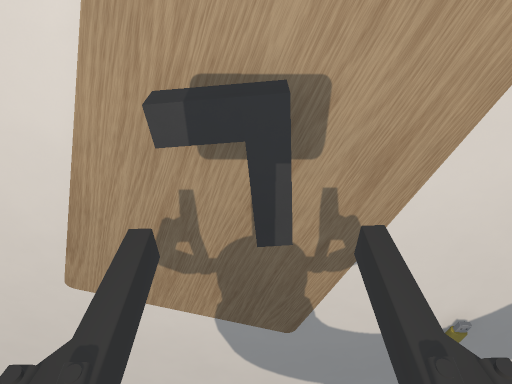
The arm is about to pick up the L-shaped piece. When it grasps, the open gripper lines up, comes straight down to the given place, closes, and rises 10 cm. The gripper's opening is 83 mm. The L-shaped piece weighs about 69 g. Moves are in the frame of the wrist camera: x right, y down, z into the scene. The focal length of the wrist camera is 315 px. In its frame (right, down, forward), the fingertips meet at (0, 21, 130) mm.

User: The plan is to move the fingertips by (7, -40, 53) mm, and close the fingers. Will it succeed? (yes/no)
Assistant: yes
